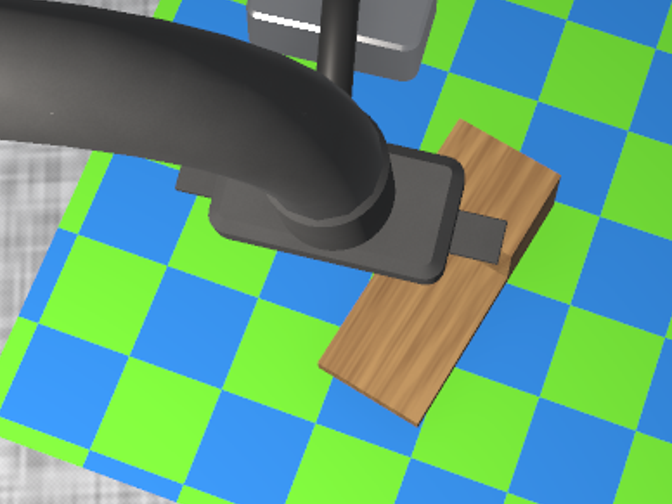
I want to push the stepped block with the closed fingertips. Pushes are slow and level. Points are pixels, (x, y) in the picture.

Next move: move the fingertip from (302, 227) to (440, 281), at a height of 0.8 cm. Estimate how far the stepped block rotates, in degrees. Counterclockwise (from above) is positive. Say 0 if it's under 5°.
35

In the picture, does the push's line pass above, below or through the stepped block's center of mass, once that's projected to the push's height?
Below it

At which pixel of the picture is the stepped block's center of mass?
(463, 235)
